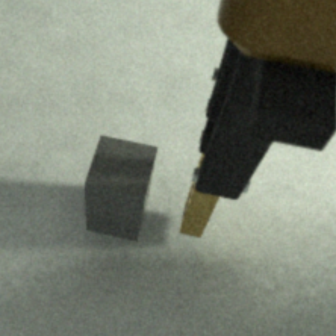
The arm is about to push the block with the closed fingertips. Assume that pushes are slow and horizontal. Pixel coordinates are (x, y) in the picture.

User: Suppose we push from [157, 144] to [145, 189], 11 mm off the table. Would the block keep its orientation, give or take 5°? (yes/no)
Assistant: no
